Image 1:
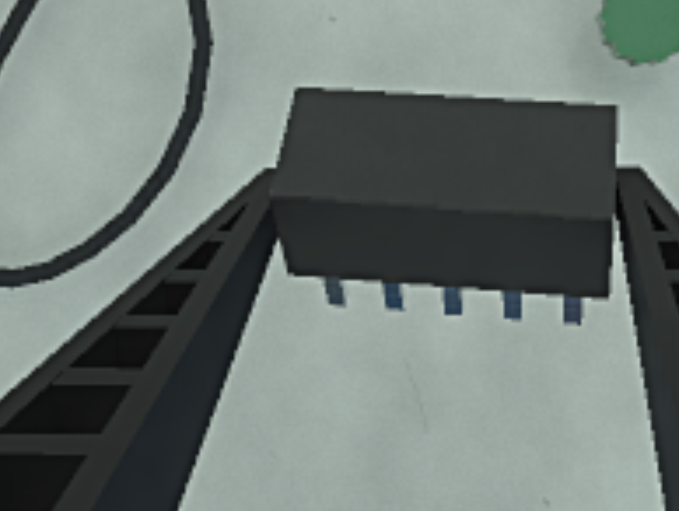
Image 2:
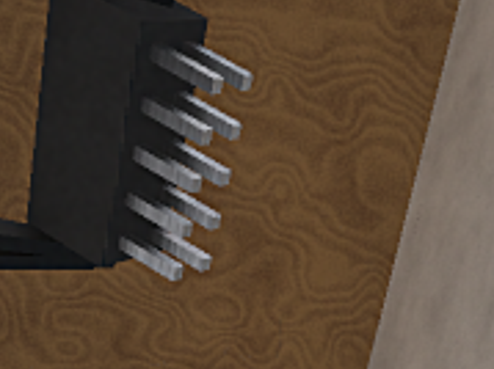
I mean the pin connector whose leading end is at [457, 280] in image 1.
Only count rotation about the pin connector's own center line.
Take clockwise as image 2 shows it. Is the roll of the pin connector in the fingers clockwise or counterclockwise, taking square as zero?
counterclockwise
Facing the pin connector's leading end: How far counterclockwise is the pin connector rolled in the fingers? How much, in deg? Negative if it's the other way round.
+5
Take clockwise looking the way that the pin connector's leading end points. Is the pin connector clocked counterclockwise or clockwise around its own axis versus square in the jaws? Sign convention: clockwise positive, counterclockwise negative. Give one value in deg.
+5
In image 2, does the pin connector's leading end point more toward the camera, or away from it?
toward
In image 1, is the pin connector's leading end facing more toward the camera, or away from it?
away
